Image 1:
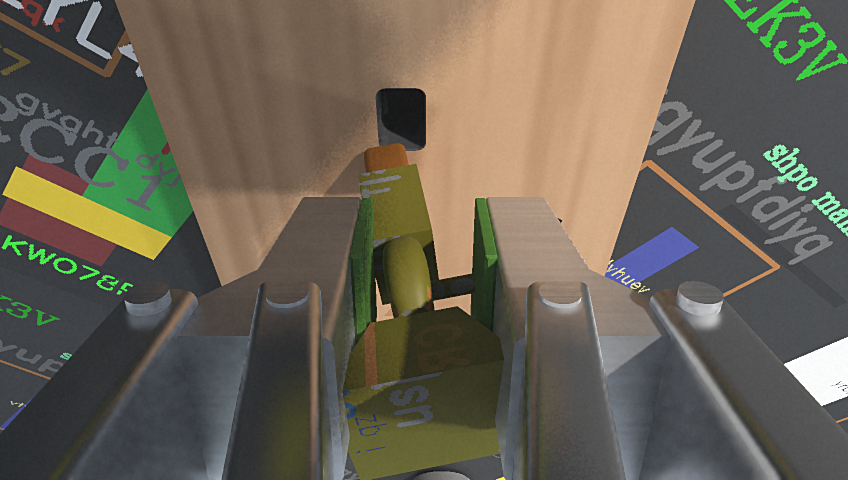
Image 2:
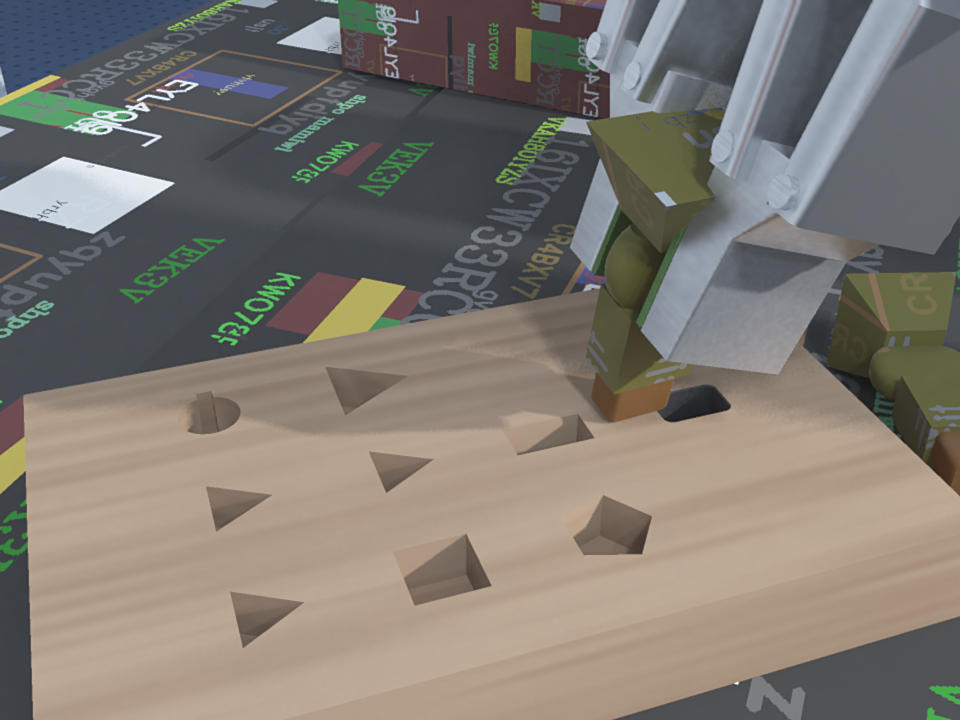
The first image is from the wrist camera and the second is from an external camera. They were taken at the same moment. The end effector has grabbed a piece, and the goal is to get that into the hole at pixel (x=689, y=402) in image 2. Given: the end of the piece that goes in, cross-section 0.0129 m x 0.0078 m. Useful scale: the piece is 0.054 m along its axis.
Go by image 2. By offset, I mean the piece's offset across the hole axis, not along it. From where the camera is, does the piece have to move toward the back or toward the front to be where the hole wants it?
back

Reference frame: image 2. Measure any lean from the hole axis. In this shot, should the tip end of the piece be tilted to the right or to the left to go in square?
It should be tilted to the right.

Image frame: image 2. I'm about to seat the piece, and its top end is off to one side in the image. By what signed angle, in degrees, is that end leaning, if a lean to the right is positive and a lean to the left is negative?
6.8°

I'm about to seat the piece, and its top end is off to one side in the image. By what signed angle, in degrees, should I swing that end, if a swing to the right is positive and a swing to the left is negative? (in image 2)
-6.8°

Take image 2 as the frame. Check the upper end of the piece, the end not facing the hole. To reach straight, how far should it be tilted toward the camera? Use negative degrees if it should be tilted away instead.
-6.3°

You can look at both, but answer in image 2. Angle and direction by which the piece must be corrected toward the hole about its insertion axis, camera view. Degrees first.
6.0° clockwise

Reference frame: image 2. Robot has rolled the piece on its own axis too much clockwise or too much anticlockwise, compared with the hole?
anticlockwise

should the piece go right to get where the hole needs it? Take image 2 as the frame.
yes

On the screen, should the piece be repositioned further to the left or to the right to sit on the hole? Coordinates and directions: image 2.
It should be repositioned further to the right.

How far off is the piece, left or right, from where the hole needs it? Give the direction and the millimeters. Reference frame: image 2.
11.1 mm left

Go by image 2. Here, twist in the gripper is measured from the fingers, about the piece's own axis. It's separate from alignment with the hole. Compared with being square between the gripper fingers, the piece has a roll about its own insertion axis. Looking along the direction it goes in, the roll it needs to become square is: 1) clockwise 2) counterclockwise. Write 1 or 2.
1

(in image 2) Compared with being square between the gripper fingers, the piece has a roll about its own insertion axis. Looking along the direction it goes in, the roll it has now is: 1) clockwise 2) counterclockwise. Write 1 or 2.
2

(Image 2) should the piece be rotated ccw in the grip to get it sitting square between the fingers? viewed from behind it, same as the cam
no
